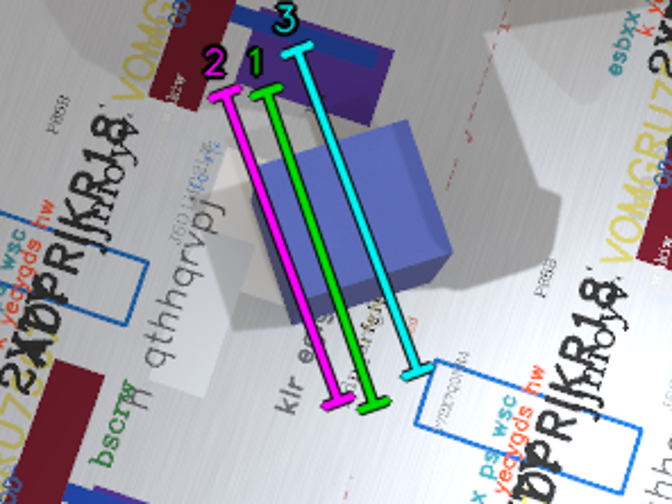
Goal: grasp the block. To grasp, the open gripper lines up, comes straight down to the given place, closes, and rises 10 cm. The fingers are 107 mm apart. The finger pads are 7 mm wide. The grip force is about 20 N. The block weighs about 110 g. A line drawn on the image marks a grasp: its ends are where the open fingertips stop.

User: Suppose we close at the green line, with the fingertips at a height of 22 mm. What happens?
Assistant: It's held firmly, and lifts cleanly.
